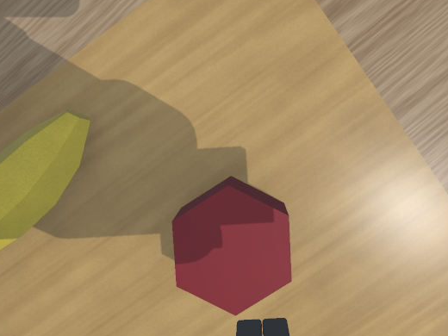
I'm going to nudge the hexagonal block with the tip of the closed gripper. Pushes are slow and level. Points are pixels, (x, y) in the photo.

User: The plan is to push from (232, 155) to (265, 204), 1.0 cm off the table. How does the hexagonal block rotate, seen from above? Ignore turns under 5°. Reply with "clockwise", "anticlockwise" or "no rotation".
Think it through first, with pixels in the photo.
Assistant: In the photo, it goes mostly down.
The center of mass is at (233, 242).
The push's line passes right of the center of mass.
Pushing down, right of the center of mass, turns it clockwise.
Answer: clockwise
